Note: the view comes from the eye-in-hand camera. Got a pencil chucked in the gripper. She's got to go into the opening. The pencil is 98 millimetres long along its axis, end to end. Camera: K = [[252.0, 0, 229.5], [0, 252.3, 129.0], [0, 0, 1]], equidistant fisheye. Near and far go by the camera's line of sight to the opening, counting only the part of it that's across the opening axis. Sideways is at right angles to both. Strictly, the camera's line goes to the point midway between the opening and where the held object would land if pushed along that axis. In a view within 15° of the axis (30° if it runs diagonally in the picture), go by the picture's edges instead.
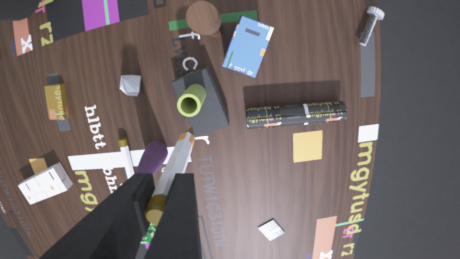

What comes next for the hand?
Shift the pencil 10.0 mm to the left and 7.4 mm nearer to the camera. Then slide it straight in.
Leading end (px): [191, 127]
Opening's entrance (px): [188, 105]
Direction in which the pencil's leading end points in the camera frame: [0.01, -0.37, 0.93]
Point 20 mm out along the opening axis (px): [184, 112]
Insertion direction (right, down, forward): [0.00, -0.34, 0.94]
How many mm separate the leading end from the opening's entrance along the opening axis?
Unclear from this far: probably 13 to 34 mm. A closer look would settle it.
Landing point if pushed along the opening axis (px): [195, 118]
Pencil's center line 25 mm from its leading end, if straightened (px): [186, 140]
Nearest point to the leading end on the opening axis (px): [184, 112]
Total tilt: 2°
